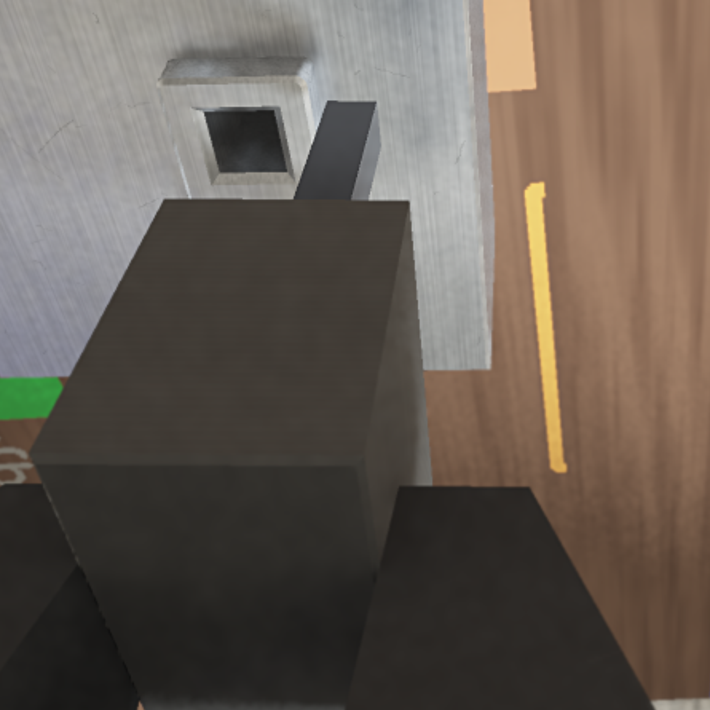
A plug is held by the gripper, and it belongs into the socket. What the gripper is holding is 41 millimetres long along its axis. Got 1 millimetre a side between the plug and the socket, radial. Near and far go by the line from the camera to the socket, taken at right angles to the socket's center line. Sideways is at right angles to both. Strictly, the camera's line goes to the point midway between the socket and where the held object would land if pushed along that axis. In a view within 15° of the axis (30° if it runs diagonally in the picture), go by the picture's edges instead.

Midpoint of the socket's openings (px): (259, 209)
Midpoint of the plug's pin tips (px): (362, 195)
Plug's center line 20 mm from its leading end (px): (322, 360)
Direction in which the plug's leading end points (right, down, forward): [0.00, -0.66, 0.76]
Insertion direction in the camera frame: [-0.01, -0.69, 0.72]
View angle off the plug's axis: 32°
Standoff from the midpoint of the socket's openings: 5.7 mm
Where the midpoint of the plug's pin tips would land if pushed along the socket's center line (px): (370, 156)
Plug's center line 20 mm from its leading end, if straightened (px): (326, 371)
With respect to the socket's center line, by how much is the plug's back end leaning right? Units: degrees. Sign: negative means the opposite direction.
-1
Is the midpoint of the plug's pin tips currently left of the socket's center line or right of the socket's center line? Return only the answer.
Right
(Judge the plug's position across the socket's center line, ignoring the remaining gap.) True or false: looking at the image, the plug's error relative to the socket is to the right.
True
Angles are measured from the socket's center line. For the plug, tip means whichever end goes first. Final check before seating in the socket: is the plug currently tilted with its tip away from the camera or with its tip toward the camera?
It is tilted with its tip 2° away from the camera.
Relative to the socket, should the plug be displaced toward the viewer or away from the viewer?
Away from the viewer
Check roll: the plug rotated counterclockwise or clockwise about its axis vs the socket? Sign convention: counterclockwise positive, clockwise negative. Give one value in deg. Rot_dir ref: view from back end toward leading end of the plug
-1
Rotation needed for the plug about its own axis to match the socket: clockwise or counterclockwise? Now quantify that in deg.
1° counterclockwise
